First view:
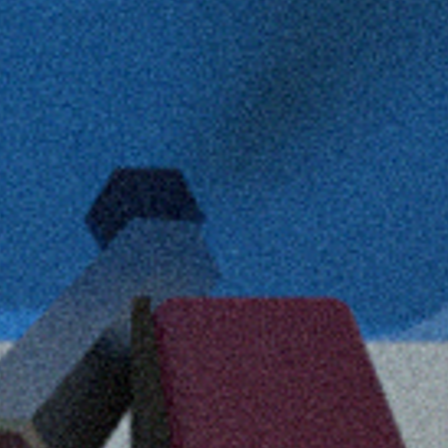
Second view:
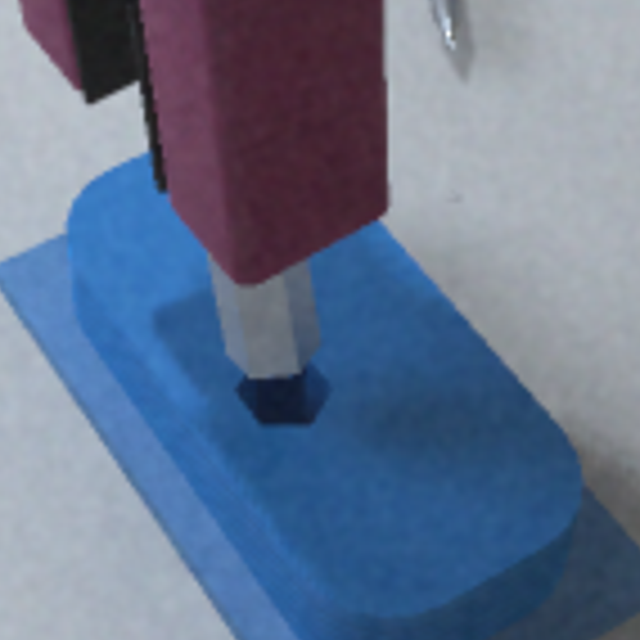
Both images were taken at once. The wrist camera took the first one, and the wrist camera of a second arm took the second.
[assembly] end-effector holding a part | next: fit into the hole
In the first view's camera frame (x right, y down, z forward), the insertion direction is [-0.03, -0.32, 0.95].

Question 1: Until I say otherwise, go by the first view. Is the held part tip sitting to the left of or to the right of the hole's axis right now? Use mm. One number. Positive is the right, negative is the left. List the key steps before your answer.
Tip at (164, 269), hole at (145, 220)
Gap along the axis ≈ 8.3 mm
Pushed straight in, it lands at (155, 241)
Its miss has a component of 10.4 px to the right
Scale that way ≈ 12.9 px/mm
Offset = 10.4 / 12.9 = 0.8 mm
Final answer: 0.8
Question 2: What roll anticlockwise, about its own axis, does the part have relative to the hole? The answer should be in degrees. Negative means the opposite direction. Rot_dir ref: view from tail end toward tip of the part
0
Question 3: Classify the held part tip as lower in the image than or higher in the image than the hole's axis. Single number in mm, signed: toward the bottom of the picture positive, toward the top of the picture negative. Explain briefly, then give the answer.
Tip at (164, 269), hole at (145, 220)
Gap along the axis ≈ 8.3 mm
Pushed straight in, it lands at (155, 241)
Its miss has a component of 21.2 px toward the bottom of the picture
Scale that way ≈ 12.48 px/mm
Offset = 21.2 / 12.48 = 1.7 mm
Final answer: 1.7
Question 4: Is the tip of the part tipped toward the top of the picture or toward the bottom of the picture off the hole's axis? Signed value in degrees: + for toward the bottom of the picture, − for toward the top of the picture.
0
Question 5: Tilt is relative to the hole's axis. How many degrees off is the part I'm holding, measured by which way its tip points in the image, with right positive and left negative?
16°
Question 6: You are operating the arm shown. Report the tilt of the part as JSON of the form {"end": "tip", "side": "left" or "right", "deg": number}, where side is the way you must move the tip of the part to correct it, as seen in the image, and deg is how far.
{"end": "tip", "side": "left", "deg": 16}
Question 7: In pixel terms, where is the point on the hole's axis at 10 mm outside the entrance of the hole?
(155, 253)
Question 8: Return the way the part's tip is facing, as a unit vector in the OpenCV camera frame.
[0.25, -0.30, 0.92]
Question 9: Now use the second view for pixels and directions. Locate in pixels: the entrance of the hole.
(283, 389)
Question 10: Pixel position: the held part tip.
(274, 353)
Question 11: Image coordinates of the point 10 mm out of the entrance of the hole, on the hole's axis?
(285, 329)
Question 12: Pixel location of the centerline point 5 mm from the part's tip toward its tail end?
(267, 312)
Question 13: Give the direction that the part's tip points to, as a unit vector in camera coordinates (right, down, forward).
[0.19, 0.83, 0.53]
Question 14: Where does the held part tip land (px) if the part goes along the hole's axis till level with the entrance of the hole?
(273, 403)
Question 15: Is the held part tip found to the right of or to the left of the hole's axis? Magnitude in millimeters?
0.9 mm left
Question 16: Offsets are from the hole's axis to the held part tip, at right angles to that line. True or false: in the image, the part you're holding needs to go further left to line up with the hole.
False
